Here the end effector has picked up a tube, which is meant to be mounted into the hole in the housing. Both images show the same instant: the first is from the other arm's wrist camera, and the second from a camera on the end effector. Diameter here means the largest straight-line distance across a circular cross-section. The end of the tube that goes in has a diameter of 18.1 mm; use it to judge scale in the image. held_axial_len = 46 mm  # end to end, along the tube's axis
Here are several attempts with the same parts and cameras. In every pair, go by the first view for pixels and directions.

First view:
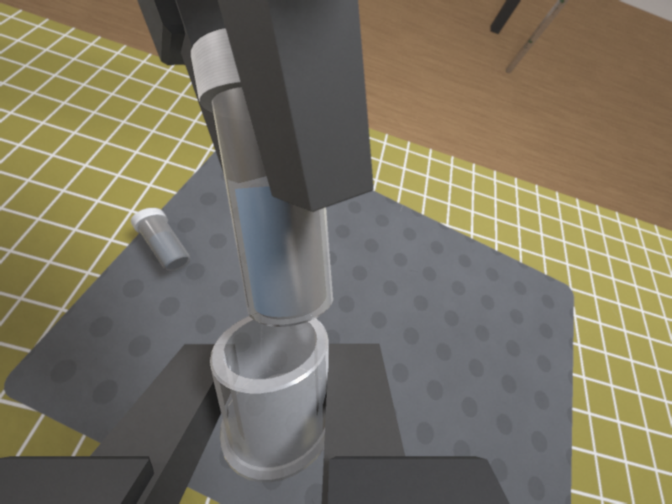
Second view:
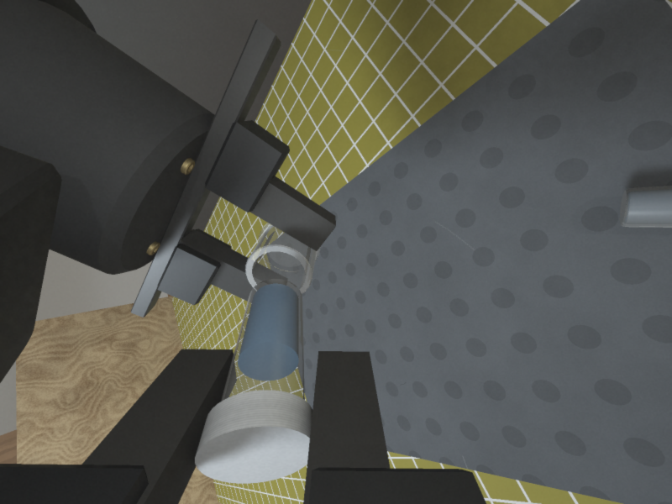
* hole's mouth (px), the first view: (272, 341)

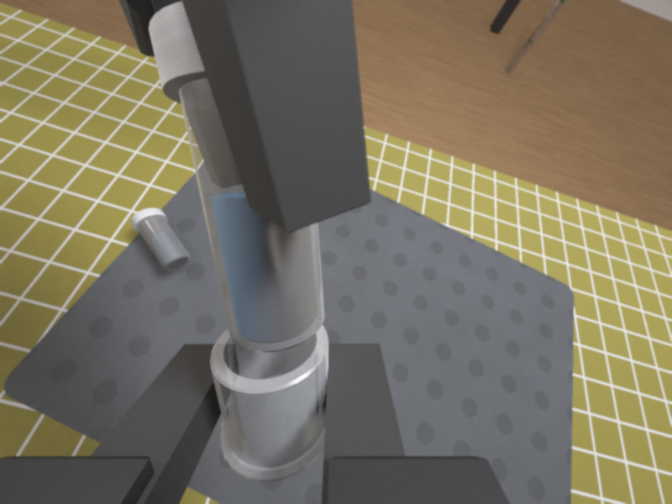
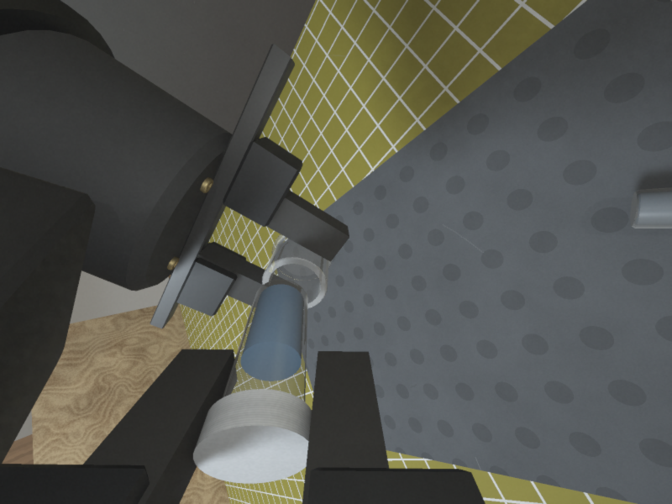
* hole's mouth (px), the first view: (272, 341)

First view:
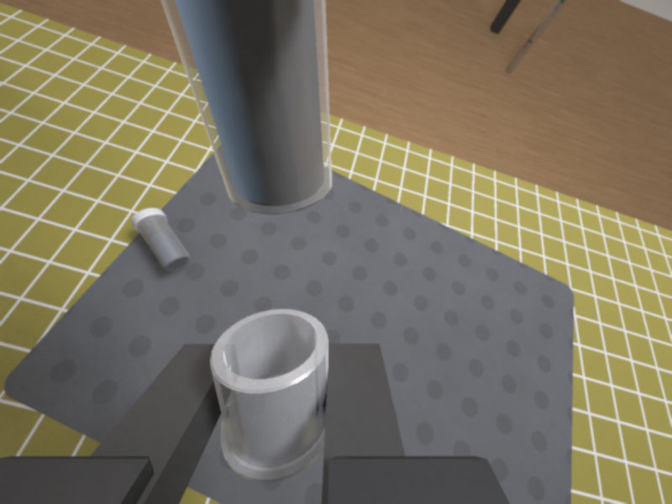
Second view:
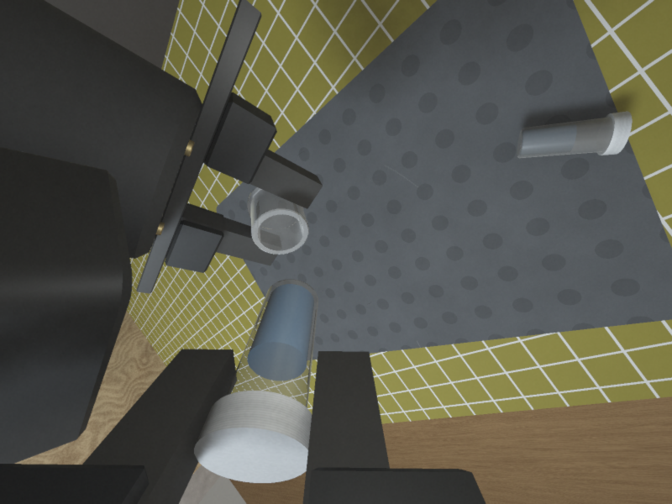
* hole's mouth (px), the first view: (272, 341)

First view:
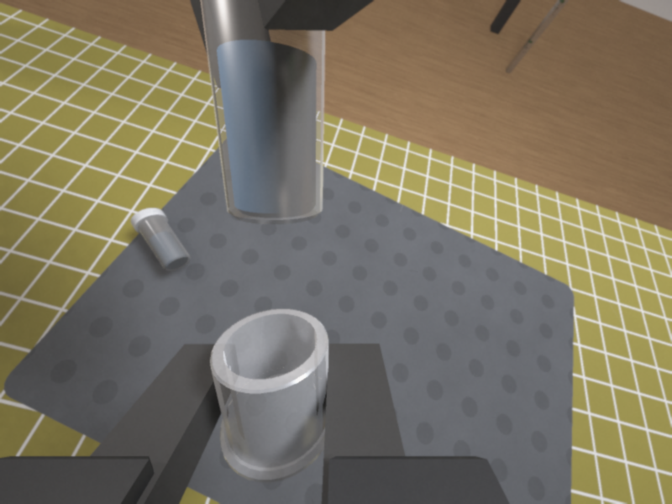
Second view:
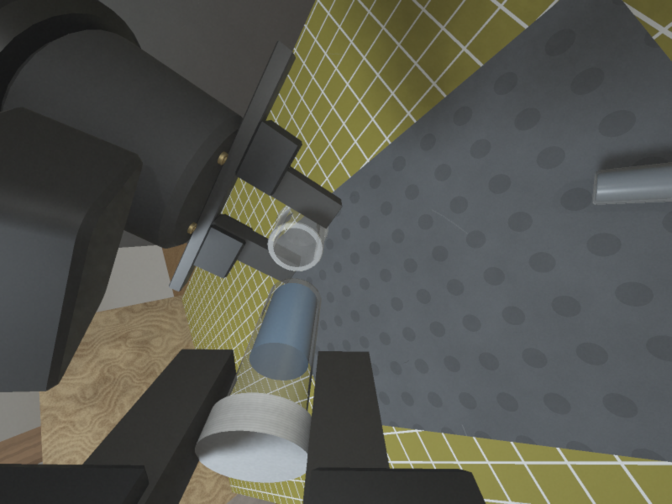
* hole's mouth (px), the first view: (272, 341)

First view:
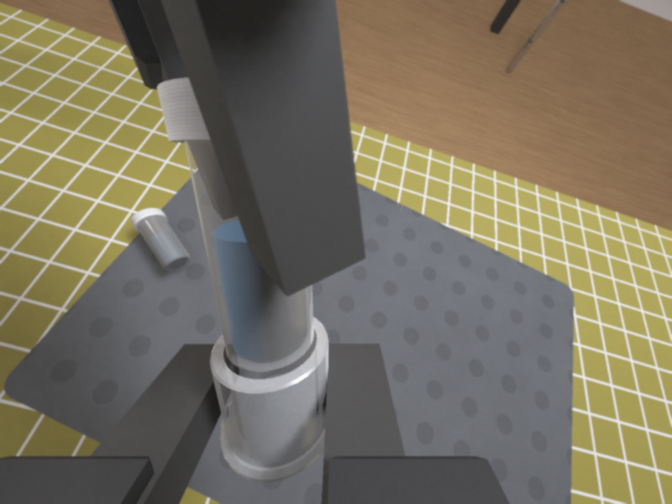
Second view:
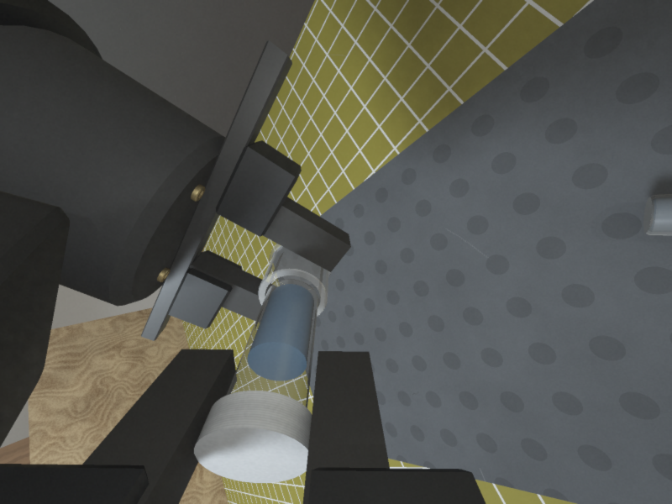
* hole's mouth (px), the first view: (272, 341)
